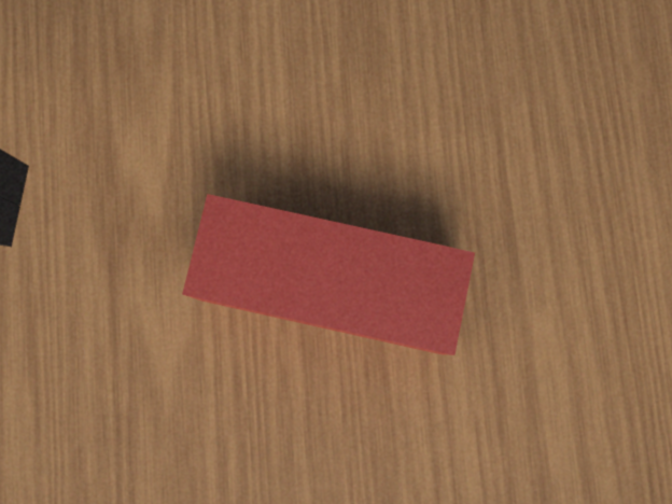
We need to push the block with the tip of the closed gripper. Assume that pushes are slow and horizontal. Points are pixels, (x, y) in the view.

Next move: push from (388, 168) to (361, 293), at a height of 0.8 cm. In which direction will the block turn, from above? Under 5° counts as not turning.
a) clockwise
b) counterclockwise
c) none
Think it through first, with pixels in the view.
In the view, it goes mostly down.
The center of mass is at (329, 278).
The push's line passes right of the center of mass.
Pushing down, right of the center of mass, turns it clockwise.
Answer: a
